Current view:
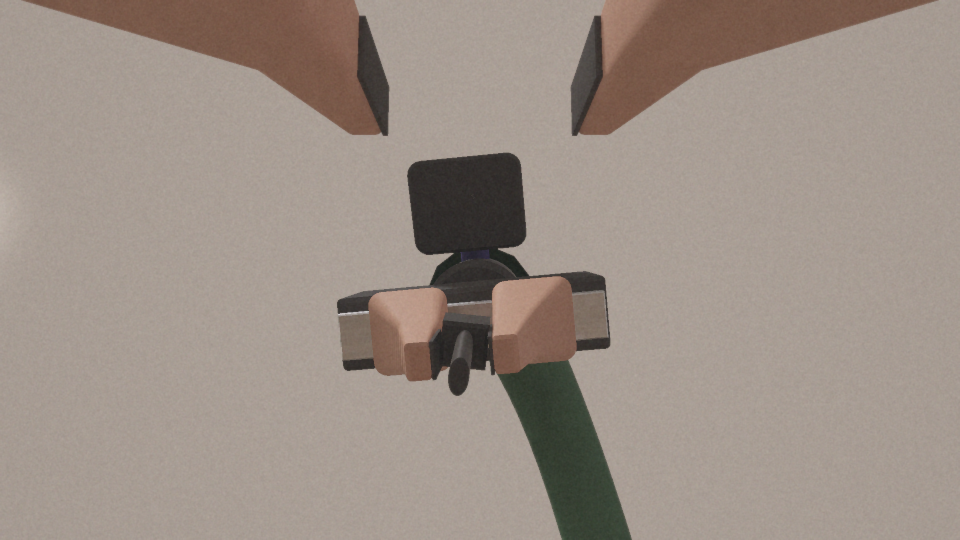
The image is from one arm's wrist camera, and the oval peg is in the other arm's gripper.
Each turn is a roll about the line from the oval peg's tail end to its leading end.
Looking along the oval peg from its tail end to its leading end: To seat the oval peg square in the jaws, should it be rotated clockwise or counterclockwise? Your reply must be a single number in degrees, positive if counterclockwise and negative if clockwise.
-11

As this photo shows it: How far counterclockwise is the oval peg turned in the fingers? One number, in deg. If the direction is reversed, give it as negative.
-11

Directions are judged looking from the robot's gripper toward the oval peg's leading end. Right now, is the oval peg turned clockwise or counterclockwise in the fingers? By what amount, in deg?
11 degrees counterclockwise
